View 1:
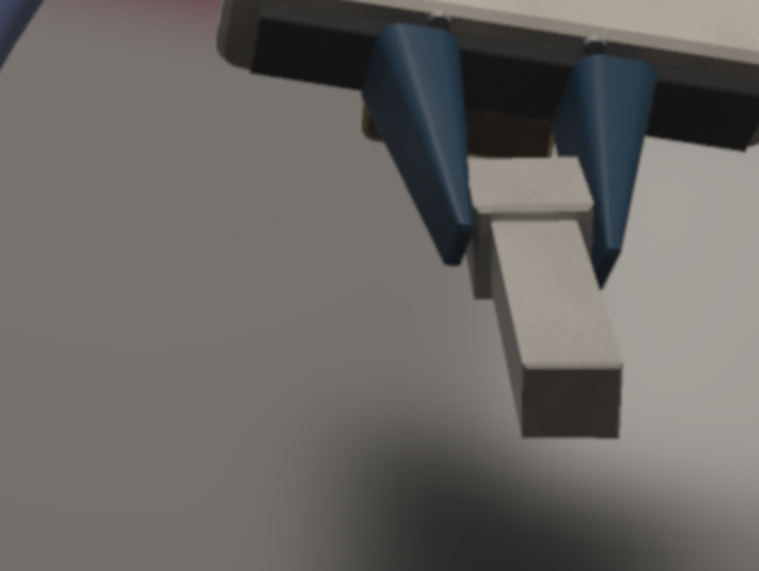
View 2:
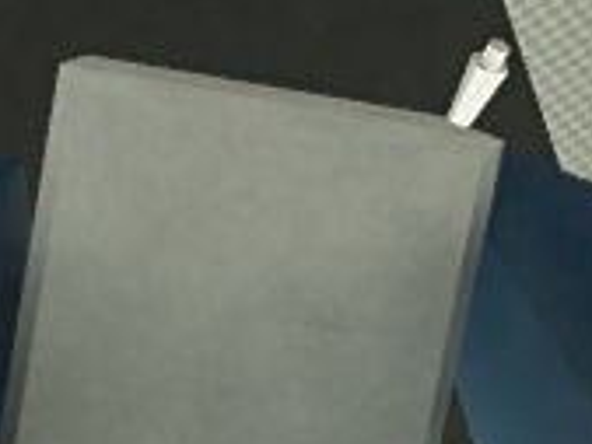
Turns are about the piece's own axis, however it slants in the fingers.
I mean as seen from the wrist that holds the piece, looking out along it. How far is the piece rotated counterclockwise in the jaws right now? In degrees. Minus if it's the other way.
-13
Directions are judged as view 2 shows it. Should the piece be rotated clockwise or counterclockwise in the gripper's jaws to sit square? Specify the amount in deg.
counterclockwise, 13°
